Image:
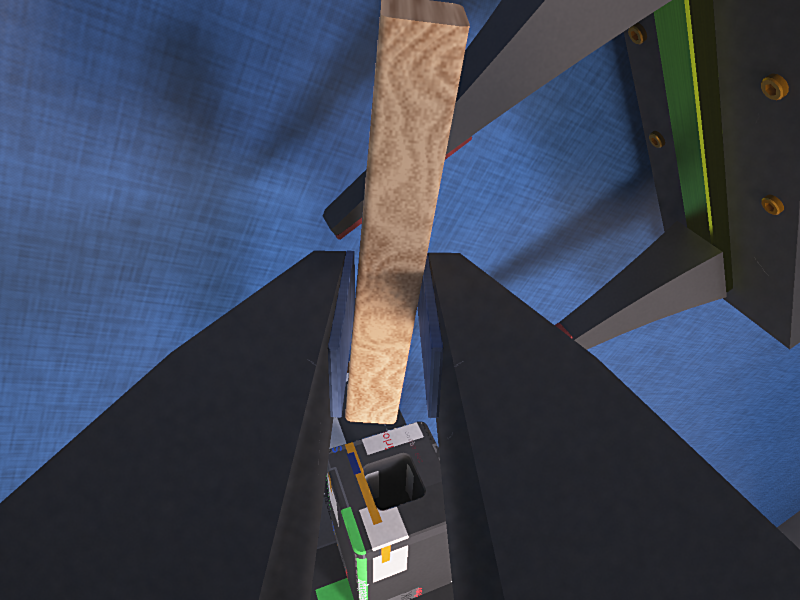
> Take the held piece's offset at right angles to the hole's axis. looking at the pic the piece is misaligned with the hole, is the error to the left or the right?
to the left
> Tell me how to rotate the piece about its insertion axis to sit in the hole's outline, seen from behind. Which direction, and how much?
Counterclockwise, 21 degrees
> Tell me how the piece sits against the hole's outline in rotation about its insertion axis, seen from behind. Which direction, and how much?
Clockwise, 21 degrees
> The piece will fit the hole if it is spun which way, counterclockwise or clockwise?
counterclockwise
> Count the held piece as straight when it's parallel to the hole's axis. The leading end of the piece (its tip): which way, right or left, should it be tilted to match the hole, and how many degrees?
Right, 5°
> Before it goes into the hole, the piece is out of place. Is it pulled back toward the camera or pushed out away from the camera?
Pushed out
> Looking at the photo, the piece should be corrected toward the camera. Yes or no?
Yes
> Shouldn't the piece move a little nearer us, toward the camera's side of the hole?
Yes
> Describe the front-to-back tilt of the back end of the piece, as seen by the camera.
Leaning away from the camera
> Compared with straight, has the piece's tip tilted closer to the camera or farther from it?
Closer to the camera.
